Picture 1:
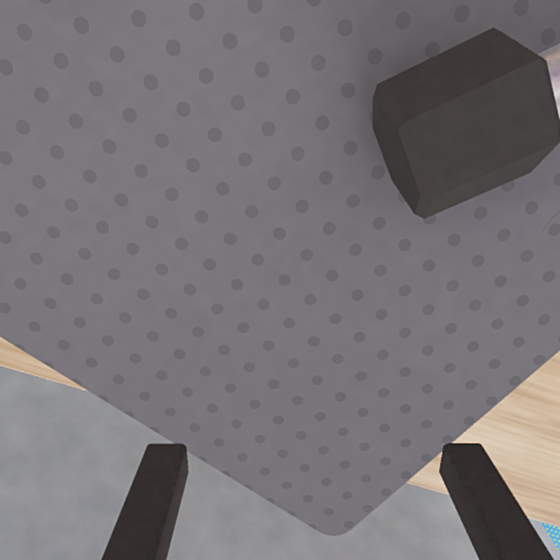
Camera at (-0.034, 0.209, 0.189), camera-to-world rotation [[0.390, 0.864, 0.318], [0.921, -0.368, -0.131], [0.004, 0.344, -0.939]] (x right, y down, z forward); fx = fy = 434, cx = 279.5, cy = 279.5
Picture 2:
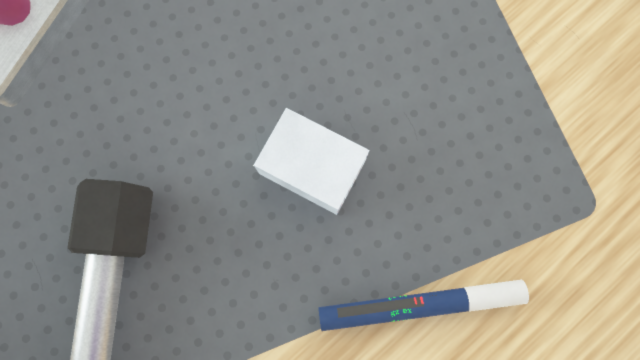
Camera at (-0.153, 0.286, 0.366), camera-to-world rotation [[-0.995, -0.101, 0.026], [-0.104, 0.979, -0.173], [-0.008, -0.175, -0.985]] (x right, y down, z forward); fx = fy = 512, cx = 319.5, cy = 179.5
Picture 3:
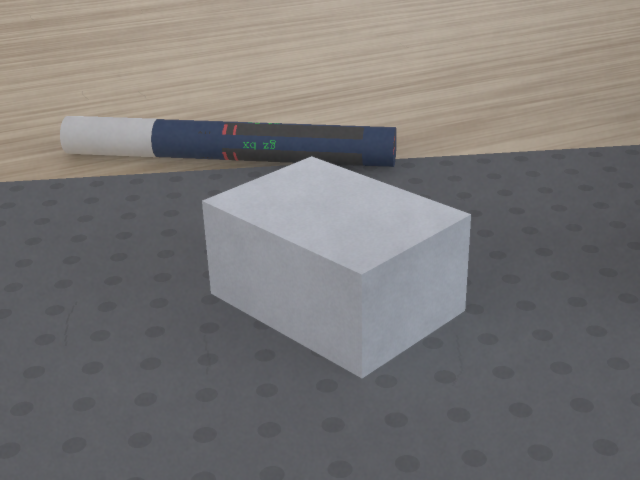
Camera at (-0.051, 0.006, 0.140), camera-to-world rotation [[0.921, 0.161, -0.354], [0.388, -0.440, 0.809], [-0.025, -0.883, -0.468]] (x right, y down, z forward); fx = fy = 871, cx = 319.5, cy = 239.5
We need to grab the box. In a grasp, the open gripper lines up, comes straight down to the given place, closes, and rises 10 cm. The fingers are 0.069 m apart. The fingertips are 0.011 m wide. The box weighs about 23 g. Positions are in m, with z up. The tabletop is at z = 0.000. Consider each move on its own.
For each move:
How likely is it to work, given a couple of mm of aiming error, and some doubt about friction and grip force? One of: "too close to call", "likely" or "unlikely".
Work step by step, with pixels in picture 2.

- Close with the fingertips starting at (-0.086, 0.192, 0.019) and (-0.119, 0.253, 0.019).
Open fingertips: (243, 125) and (279, 215)
Their height above the table: 0.019 m
Way in: clear.
The fingers overlap it by 0.013 m from their tips.
They meet a corner or a slope.
That's too steep for friction to hold.
Answer: unlikely

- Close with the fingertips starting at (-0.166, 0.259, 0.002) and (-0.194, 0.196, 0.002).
Open fingertips: (346, 234) and (392, 152)
Their height above the table: 0.002 m
Way in: clear.
Between the pads: nothing. They close 0.007 m to the side of it.
Answer: unlikely

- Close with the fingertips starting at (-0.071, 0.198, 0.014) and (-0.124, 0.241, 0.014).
Open fingertips: (222, 133) and (289, 201)
Their height above the table: 0.014 m
Way in: clear.
The fingers overlap it by 0.018 m from their tips.
They meet a corner or a slope.
That's too steep for friction to hold.
Answer: unlikely

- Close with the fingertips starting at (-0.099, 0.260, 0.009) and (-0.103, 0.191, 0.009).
Open fingertips: (250, 225) and (268, 130)
Their height above the table: 0.009 m
Way in: clear.
The fingers overlap it by 0.022 m from their tips.
They meet a corner or a slope.
That's too steep for friction to hold.
Answer: unlikely

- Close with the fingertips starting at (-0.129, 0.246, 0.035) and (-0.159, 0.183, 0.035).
Open fingertips: (294, 204) and (348, 117)
Their height above the table: 0.035 m
Way in: clear.
Between the pads: nothing. They close 0.003 m short of it.
Answer: unlikely

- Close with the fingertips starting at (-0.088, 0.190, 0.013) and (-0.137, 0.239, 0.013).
Open fingertips: (247, 125) and (308, 199)
Their height above the table: 0.013 m
Way in: a finger hits the box at (315, 192).
Answer: unlikely

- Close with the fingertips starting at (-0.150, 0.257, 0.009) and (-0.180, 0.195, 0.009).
Open fingertips: (324, 228) and (374, 145)
Their height above the table: 0.009 m
Way in: clear.
The fingers overlap it by 0.023 m from their tips.
Width at the pads: 0.045 m
Once gripped, the pads press on it head-on.
Weight: about 23 g
Center of mass: (312, 162), 0.031 m horizontally from the middle of where it's gripped
The pads can hold that.
Answer: likely

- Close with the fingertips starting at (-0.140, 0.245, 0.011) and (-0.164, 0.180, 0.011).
Open fingertips: (311, 208) and (354, 123)
Their height above the table: 0.011 m
Way in: clear.
The fingers overlap it by 0.021 m from their tips.
Width at the pads: 0.045 m
Once gripped, the pads press on it head-on.
Weight: about 23 g
Center of mass: (312, 162), 0.014 m horizontally from the middle of where it's gripped
The pads can hold that.
Answer: likely
